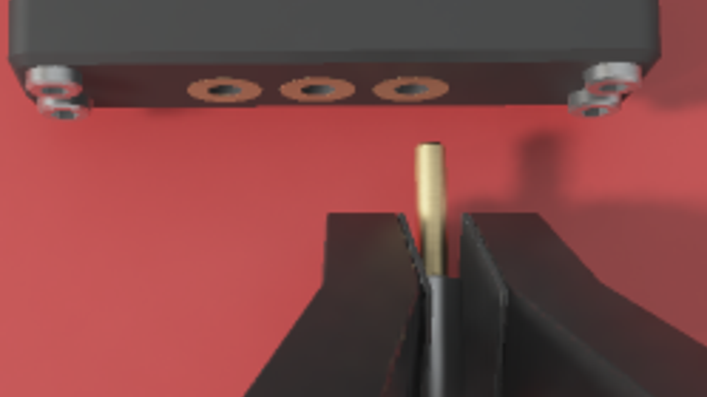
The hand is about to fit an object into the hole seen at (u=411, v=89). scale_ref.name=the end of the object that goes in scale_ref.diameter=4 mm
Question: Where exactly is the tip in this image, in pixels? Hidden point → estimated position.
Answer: (430, 144)
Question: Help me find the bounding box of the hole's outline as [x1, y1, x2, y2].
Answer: [393, 83, 428, 94]
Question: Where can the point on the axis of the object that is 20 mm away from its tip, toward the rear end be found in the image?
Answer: (433, 297)
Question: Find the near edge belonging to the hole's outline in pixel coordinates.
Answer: (410, 83)
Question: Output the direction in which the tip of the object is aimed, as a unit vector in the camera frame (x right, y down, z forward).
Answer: [0.00, -0.99, 0.16]
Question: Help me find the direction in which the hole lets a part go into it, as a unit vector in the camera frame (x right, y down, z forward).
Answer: [0.00, -0.99, 0.16]
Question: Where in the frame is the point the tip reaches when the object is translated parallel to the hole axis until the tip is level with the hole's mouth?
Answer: (429, 97)
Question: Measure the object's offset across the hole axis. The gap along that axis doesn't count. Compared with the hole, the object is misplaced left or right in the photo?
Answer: Right
